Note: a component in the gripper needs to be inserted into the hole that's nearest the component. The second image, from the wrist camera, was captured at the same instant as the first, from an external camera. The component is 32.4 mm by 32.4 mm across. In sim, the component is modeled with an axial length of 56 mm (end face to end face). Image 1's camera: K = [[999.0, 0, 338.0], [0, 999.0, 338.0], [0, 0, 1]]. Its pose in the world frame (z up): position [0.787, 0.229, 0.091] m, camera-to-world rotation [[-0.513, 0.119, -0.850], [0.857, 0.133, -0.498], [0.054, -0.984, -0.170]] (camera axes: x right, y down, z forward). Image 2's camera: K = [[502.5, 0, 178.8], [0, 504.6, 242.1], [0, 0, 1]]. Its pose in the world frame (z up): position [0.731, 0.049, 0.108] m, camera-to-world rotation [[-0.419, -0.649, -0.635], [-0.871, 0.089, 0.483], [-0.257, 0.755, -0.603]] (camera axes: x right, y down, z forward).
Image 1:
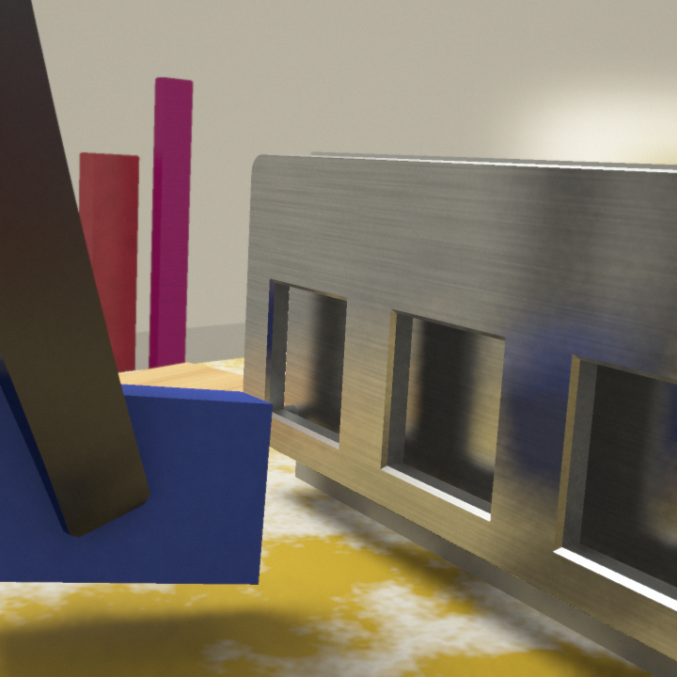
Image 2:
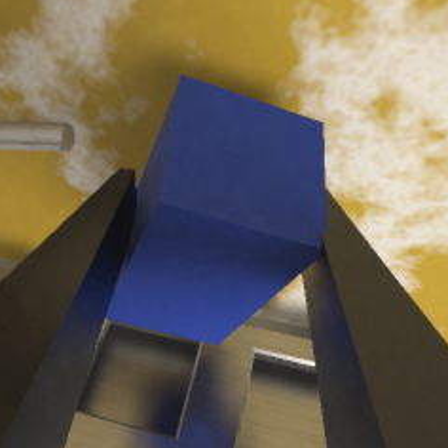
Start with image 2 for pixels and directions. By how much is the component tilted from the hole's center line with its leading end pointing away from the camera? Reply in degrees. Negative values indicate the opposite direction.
11
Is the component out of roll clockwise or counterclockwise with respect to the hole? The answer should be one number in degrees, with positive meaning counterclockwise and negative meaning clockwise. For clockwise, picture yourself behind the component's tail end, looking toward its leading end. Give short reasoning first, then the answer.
Across its leading end, its midline runs from [114, 264] to [222, 292]
Matched to the hole, that would run from [117, 257] to [221, 299]
So it's rolled about 9° counterclockwise
Final answer: 9
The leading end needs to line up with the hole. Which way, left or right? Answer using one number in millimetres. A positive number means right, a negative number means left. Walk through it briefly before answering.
Leading end at [169, 278], hole at [139, 371]
Gap along the axis ≈ 39.5 mm
Pushed straight in, it lands at [171, 343]
Its miss has a component of 34.6 px right
Scale that way ≈ 2.94 px/mm
Offset = 34.6 / 2.94 = 11.8 mm
Final answer: -11.8
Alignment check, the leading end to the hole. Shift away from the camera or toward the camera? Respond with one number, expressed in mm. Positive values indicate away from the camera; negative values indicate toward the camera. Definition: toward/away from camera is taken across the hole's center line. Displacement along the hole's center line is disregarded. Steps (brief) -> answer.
Image 2: leading end at [169, 278], hole at [139, 371]
Image 1: leading end at [249, 480], hole at [437, 408]
Let g be the gap along the axis, d the offset away from image 2's camera, and s the offset to the right in image 2
s ≈ 11.8 mm
In image 2 it looks 23.7 mm out along the axis: 0.42 g + 0.91 d - 0.07 s = 23.7
In image 1 it looks 37.8 mm out along the axis: 0.78 g - 0.04 d + 0.62 s = 37.8
Solving: g = 39.5 mm, d = 8.7 mm
Final answer: -8.7
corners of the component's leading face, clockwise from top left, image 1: [241, 391], [272, 404], [258, 584], [228, 545]
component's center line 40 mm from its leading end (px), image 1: [34, 472]
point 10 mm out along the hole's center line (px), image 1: [399, 413]
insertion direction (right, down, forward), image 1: [0.83, -0.05, 0.55]
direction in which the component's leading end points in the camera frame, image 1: [0.96, 0.08, 0.27]
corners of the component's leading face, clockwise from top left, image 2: [125, 217], [226, 245], [217, 345], [102, 317]
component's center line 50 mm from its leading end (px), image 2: [237, 176]
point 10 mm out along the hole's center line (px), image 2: [137, 357]
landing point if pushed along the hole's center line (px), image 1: [410, 457]
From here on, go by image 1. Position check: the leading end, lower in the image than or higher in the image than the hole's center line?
lower
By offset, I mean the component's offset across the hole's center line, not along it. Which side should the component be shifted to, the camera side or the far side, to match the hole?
The camera side, 11.5 mm.
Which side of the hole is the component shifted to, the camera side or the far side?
The far side, 11.5 mm.
